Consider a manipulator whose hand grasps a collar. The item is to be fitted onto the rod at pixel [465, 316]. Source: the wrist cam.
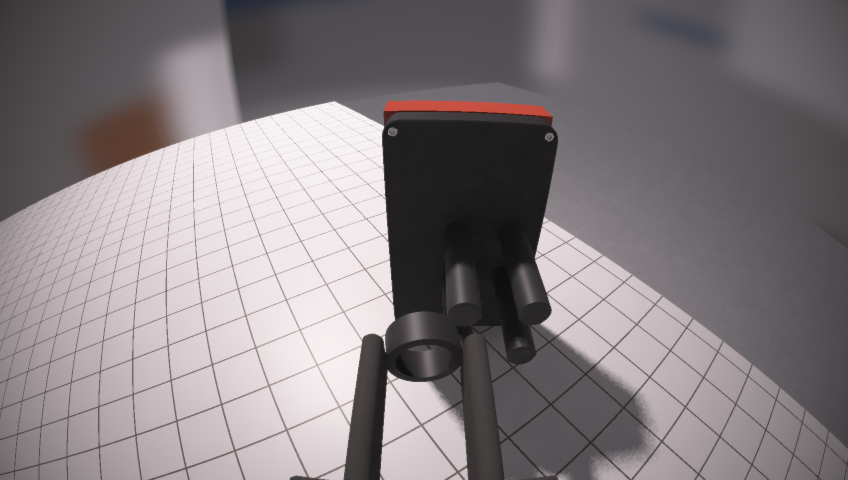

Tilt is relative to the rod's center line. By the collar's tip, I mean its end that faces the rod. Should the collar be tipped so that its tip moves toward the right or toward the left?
Its tip should move toward the right.

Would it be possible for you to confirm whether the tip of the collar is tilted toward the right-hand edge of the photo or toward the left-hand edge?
It is tilted toward the left-hand edge.

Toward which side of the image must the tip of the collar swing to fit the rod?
Right

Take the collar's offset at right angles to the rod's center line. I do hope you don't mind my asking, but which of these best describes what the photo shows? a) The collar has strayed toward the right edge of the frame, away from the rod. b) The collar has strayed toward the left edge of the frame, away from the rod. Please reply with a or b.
b

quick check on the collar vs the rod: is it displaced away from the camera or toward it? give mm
toward the camera, 16 mm
